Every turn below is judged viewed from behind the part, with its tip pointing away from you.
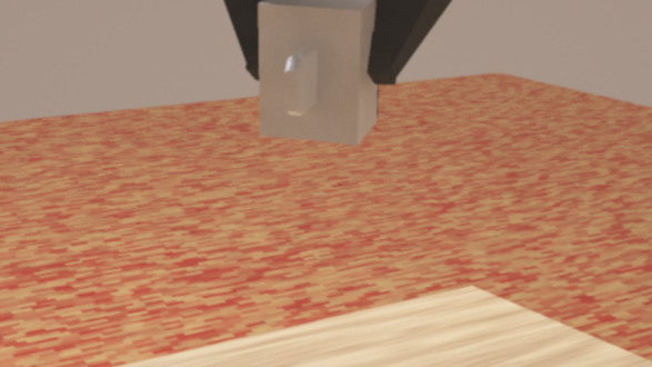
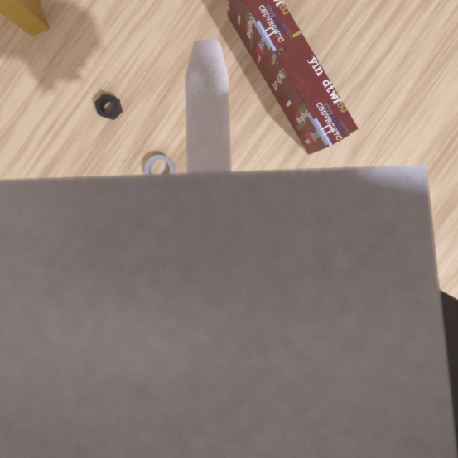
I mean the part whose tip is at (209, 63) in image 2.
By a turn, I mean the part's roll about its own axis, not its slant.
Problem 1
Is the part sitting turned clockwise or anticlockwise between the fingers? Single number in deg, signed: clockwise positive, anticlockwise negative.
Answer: -3.1
